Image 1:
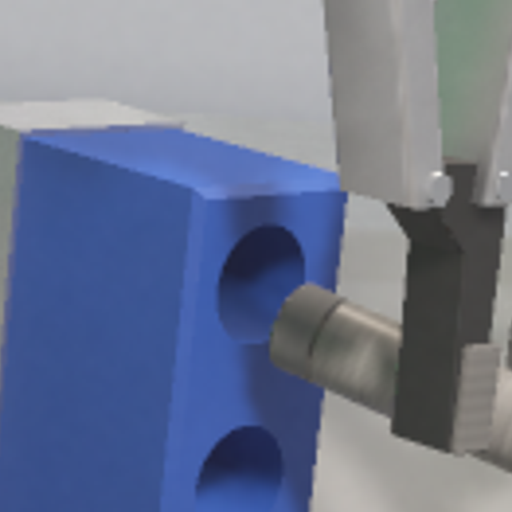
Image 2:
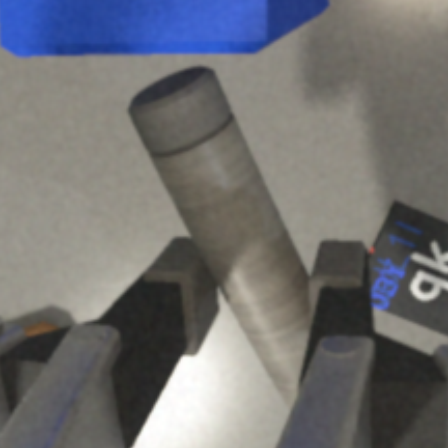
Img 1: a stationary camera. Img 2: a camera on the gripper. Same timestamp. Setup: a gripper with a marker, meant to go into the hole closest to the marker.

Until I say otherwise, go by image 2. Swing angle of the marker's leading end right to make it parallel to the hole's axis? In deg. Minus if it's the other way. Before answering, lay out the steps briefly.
Leading end at [168, 85]
50 mm back along its center line: [291, 332]
If it were straight, that would be at [193, 371]
The difference has a component of 102.6 px right
At about 5.62 px/mm, that's 102.6 / 5.62 = 18.3 mm
Its tail end leans asin(18.3 / 50) = 21° that way, so its leading end points left
Answer: 21

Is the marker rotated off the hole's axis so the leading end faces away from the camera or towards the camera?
Towards

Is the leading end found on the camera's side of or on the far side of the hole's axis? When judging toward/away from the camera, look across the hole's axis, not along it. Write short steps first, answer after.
Image 2: leading end at [168, 85], hole at [155, 41]
Image 1: leading end at [288, 323], hole at [261, 284]
Let g be the gap along the axis, d the offset away from image 2's camera, and s the offset to the right in image 2
s ≈ 1.6 mm
In image 2 it looks 6.8 mm out along the axis: 1.0 g - 0.1 d = 6.8
In image 1 it looks 4.6 mm across the axis (down is positive): 1.0 d + 0.03 s = 4.6
Solving: g = 7.3 mm, d = 4.6 mm
Answer: Far side
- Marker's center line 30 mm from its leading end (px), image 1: [447, 393]
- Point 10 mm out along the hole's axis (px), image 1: [303, 298]
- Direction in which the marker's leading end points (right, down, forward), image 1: [-0.83, -0.40, 0.40]
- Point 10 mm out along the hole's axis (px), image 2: [159, 108]
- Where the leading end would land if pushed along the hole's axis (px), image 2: [165, 38]
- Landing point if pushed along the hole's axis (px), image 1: [258, 312]
